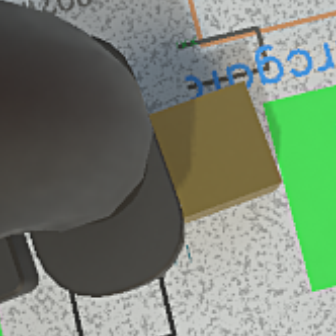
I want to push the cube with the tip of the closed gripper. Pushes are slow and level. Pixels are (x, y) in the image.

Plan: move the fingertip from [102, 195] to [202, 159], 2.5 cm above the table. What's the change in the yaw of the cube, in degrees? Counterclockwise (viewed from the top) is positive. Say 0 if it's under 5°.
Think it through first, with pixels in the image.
In the image, it goes mostly right.
The center of mass is at [211, 155].
The push's line passes through the center of mass.
Pushing right, through the center of mass, slides it with almost no turn.
Answer: 0
